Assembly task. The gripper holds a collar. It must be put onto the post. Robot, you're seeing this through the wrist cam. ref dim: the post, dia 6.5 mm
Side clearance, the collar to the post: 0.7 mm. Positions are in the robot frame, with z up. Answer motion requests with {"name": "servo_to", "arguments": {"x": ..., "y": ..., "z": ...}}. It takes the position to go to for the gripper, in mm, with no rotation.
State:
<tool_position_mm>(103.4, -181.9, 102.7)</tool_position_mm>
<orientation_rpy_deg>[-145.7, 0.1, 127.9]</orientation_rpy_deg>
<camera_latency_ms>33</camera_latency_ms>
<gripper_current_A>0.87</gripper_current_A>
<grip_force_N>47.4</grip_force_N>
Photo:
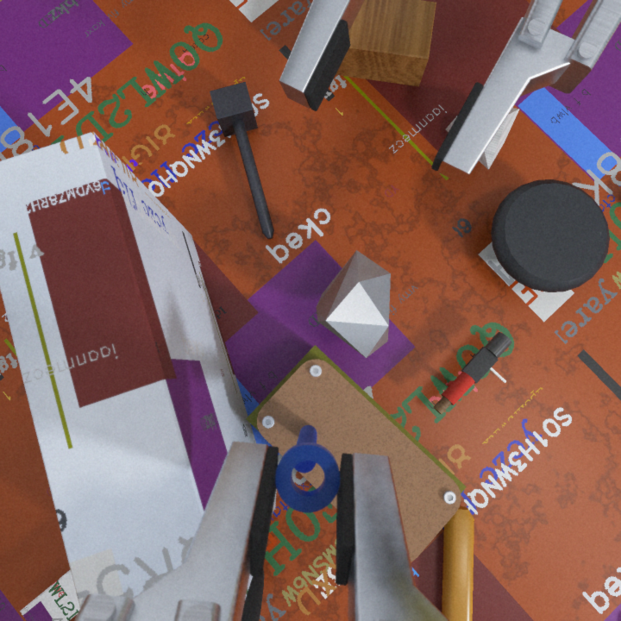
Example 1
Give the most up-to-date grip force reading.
47.4 N
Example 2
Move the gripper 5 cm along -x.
{"name": "servo_to", "arguments": {"x": 53.4, "y": -181.9, "z": 102.7}}
